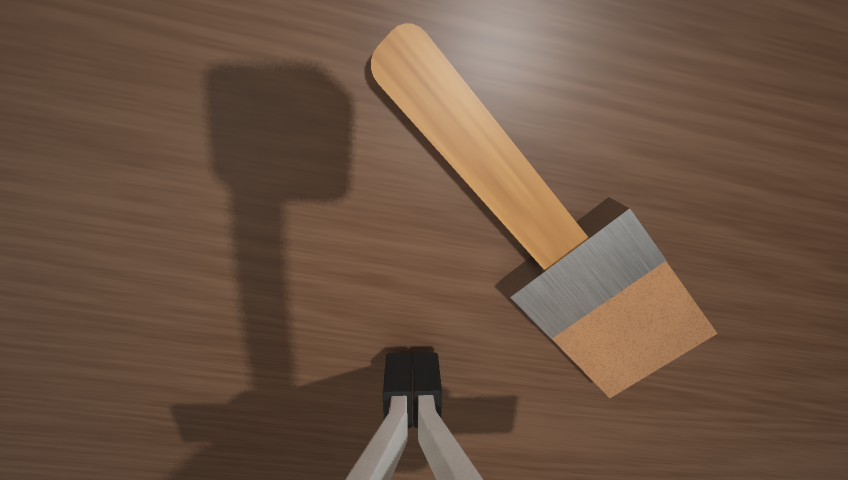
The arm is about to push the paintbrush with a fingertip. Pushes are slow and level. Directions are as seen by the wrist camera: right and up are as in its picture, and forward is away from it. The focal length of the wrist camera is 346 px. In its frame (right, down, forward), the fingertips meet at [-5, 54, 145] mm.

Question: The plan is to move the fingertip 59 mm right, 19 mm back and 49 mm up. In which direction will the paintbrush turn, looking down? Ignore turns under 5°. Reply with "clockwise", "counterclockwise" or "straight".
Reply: straight

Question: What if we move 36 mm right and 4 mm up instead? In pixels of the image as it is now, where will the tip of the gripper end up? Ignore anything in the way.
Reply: [497, 360]

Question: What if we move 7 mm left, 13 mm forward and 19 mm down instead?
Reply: [398, 399]

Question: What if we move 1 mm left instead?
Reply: [410, 369]
